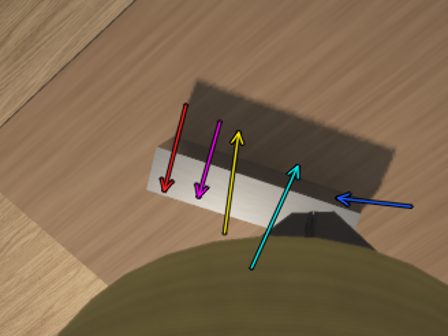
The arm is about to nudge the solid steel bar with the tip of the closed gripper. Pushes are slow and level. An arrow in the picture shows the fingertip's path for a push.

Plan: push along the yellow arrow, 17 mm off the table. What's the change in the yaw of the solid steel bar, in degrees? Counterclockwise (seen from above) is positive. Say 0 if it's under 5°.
-45
